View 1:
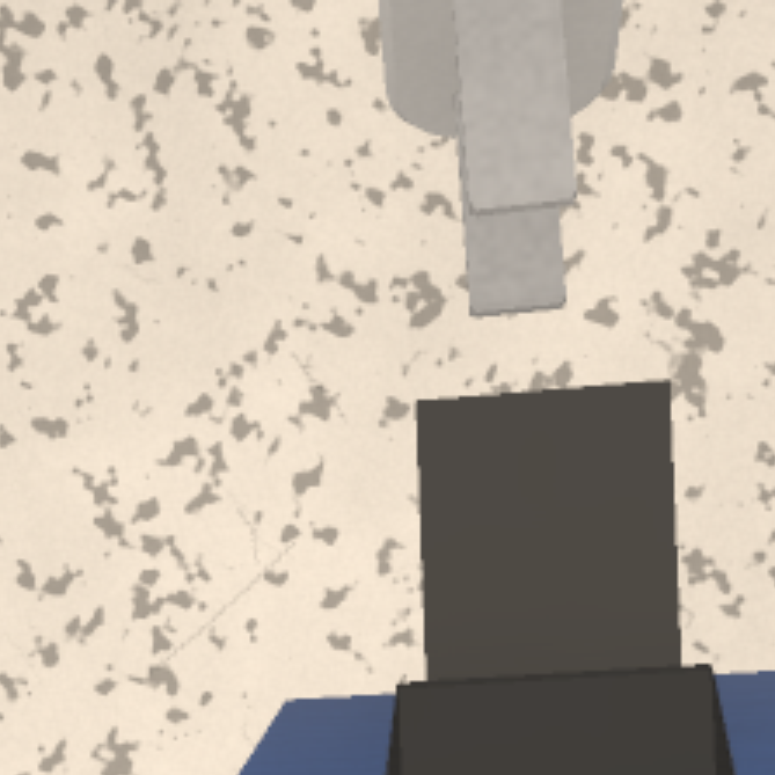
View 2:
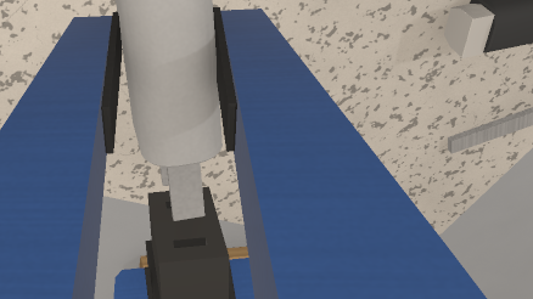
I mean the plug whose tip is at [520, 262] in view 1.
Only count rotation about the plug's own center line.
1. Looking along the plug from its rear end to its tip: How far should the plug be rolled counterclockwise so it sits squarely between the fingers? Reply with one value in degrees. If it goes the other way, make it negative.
-9.4
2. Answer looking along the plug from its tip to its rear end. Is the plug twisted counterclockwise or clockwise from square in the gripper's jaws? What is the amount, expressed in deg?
9.4° clockwise
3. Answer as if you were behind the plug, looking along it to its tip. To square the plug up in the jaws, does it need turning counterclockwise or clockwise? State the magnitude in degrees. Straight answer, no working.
9.4° clockwise
